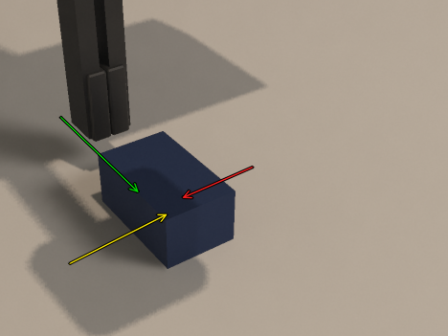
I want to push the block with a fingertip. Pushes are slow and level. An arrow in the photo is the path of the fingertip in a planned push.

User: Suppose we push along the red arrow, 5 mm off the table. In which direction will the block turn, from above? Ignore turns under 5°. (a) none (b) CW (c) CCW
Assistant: a
